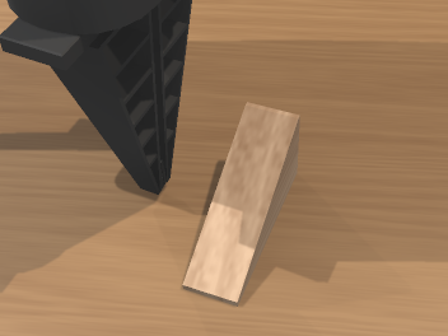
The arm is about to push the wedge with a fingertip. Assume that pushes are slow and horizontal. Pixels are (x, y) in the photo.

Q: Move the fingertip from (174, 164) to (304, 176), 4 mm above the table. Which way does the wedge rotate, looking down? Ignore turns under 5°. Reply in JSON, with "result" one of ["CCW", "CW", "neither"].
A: {"result": "CW"}
